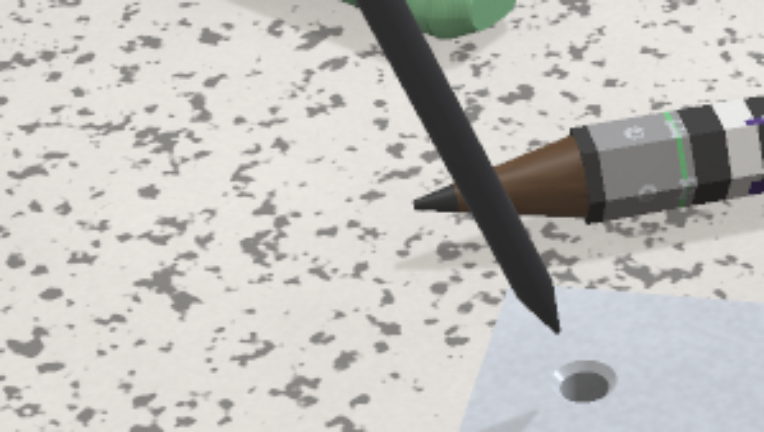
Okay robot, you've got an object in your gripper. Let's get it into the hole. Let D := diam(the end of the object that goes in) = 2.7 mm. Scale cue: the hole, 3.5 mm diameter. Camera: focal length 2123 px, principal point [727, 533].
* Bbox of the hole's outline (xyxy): [559, 365, 608, 396]
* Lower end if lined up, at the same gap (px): [580, 332]
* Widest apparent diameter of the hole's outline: 49 px
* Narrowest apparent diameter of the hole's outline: 31 px
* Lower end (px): [558, 332]
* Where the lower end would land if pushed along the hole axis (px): [561, 380]
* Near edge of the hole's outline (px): [585, 396]
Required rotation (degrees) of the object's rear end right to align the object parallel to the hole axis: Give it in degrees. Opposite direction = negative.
19
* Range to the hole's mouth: 15.2 cm
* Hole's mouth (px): [584, 380]
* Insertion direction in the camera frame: [0.01, 0.72, 0.69]
